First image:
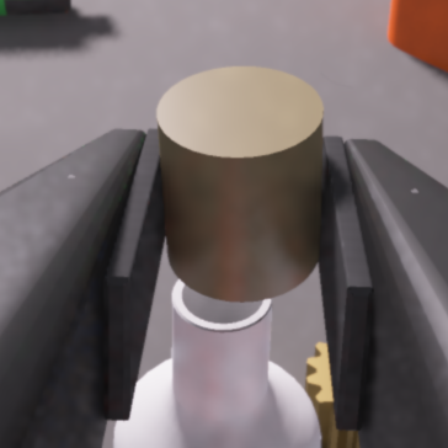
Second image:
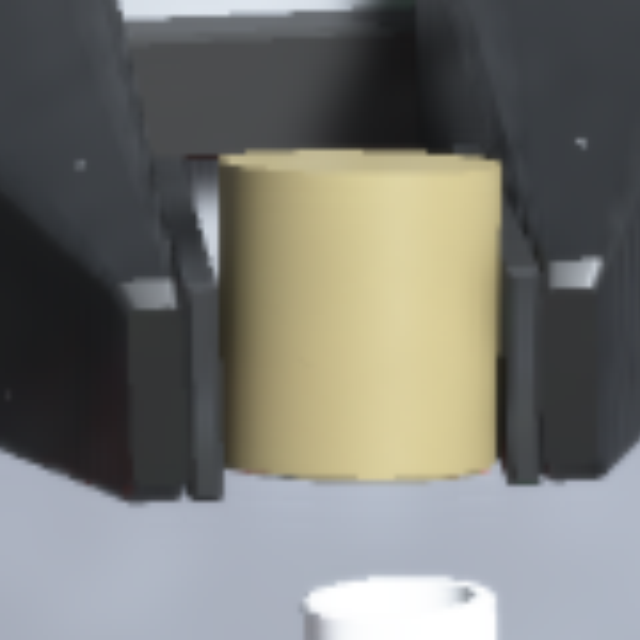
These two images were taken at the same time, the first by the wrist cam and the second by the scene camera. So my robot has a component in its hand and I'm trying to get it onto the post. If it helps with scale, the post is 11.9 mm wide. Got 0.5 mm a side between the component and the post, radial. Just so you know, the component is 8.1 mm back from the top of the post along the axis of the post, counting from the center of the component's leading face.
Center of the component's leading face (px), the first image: x=243, y=247
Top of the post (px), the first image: x=222, y=294
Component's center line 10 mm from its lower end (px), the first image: x=242, y=175
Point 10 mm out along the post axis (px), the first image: x=225, y=224
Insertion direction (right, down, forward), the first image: [-0.04, 0.92, 0.39]
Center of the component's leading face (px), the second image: x=355, y=465
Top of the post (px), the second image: x=398, y=596
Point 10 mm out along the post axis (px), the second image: x=392, y=436
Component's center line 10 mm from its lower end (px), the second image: x=357, y=302
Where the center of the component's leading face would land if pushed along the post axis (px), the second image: x=359, y=593
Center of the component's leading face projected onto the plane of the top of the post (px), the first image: x=241, y=304
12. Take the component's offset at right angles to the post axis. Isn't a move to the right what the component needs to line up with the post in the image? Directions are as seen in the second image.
Yes
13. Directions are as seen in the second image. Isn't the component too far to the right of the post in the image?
No
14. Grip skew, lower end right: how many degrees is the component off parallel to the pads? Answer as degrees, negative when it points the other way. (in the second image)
-3
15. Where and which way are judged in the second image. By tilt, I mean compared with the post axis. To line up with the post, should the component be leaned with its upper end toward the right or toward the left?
Its upper end should be leaned toward the left.
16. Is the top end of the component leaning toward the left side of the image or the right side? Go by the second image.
Right side
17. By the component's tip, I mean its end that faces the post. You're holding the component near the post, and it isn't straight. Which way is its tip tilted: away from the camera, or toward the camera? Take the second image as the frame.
toward
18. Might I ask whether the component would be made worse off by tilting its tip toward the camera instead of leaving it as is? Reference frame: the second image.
Yes
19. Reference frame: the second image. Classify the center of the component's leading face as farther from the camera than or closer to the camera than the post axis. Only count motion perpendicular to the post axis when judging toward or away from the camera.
Farther
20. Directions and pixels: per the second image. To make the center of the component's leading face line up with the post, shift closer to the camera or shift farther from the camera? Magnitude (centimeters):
0.14 cm closer
